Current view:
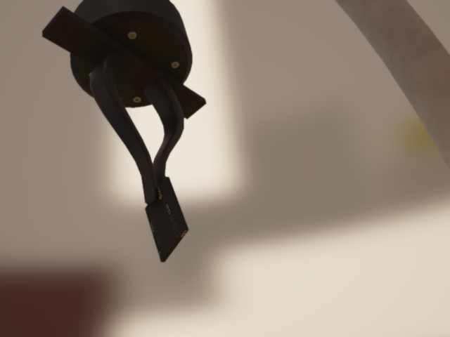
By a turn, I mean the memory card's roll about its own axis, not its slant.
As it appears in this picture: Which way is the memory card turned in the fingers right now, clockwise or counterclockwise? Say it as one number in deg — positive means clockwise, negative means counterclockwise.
-15
